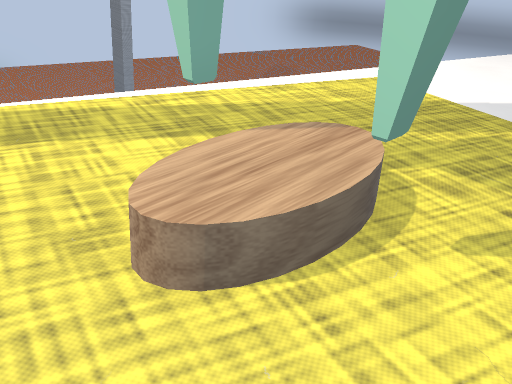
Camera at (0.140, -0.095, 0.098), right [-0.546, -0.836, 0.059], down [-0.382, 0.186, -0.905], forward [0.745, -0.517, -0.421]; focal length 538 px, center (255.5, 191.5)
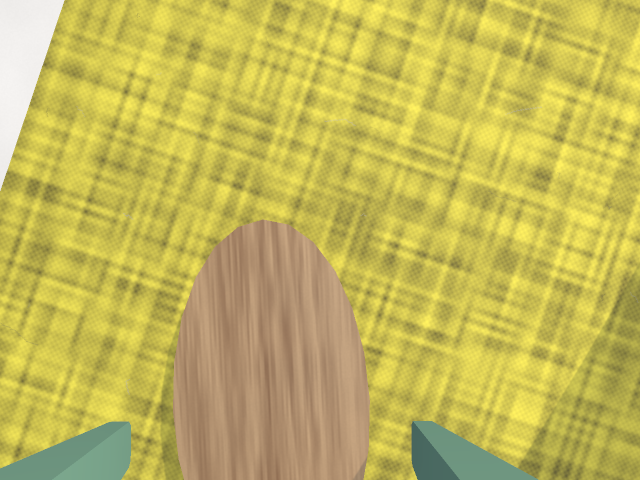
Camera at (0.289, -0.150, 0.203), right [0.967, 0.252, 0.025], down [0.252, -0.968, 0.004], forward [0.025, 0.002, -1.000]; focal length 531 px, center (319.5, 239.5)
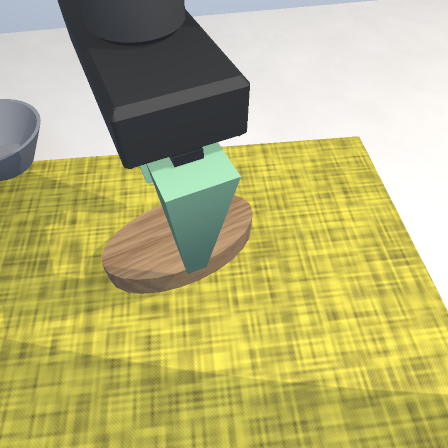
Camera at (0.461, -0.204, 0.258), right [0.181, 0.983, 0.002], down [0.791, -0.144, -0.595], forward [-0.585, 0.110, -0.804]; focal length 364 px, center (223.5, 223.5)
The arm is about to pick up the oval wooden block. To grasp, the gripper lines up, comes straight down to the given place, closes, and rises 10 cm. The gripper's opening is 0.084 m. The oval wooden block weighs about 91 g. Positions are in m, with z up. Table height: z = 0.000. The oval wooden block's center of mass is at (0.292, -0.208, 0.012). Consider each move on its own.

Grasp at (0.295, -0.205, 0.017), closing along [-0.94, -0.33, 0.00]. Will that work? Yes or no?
Yes

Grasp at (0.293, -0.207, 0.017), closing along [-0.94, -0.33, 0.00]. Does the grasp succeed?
Yes.

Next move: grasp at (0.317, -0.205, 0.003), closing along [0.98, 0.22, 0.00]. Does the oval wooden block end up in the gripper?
No

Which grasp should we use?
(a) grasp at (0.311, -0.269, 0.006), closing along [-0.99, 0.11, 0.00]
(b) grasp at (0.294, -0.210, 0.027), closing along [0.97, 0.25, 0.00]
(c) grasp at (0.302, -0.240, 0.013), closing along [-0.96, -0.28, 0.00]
(c)

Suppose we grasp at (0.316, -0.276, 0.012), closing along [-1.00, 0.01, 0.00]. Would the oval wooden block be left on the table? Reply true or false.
true

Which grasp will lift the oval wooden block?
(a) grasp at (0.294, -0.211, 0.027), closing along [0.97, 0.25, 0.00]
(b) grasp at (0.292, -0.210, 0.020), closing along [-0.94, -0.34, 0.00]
(b)

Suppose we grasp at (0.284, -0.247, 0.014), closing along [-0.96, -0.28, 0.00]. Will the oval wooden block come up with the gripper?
No
